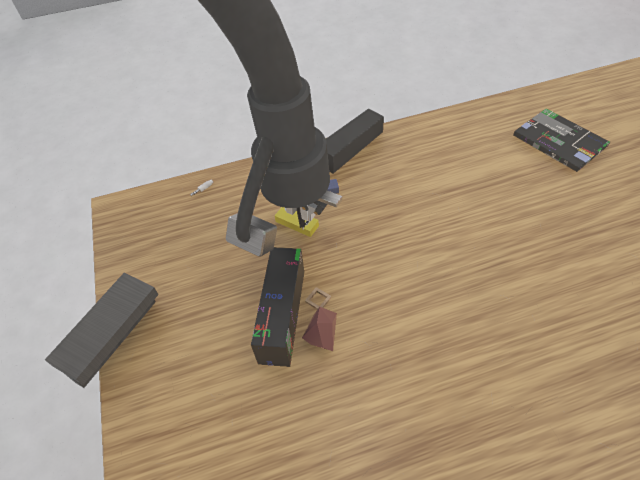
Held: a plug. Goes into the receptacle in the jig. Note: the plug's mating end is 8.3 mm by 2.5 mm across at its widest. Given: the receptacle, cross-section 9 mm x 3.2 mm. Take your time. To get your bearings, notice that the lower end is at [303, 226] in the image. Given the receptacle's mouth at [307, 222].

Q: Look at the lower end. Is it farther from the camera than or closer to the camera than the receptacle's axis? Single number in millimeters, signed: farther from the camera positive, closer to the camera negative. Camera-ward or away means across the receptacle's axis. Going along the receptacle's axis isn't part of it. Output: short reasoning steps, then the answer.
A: Lower end at [303, 226], receptacle at [307, 222]
Gap along the axis ≈ 0.2 mm
Pushed straight in, it lands at [303, 227]
Its miss has a component of 4.2 px closer to the camera
Scale that way ≈ 0.65 px/mm
Offset = 4.2 / 0.65 = 6.5 mm
Final answer: -6.5
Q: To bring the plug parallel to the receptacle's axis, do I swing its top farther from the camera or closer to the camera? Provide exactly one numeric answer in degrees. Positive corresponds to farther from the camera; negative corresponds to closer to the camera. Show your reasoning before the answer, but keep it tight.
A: Lower end at [303, 226]
30 mm back along its center line: [300, 210]
If it were straight, that would be at [301, 210]
The difference has a component of 0.2 px closer to the camera
At about 0.66 px/mm, that's 0.2 / 0.66 = 0.3 mm
Its top leans asin(0.3 / 30) = 1° that way, so its lower end points farther from the camera
Final answer: 1
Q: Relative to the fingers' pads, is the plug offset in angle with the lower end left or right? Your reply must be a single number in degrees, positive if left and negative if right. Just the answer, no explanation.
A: 0
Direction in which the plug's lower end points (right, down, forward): [0.09, 0.60, 0.80]
